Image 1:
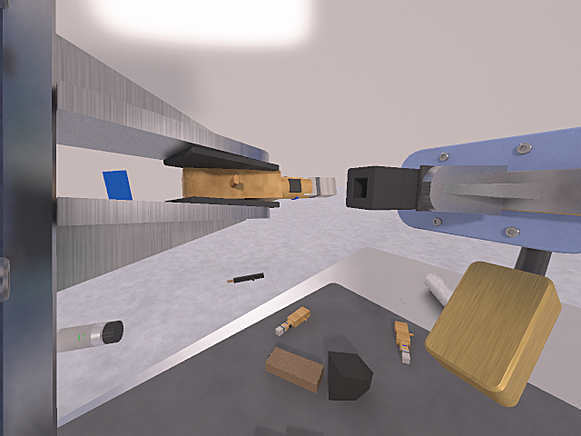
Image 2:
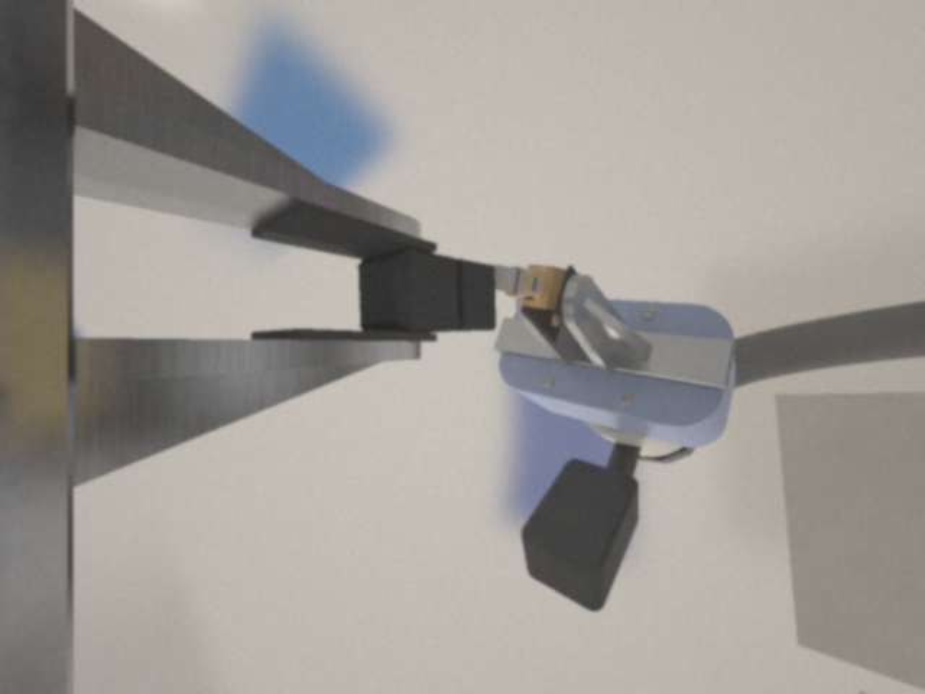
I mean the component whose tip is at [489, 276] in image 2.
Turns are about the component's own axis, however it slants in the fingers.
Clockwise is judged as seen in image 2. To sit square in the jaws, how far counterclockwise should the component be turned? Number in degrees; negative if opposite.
4
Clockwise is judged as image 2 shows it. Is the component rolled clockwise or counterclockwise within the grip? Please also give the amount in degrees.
clockwise, 4 degrees
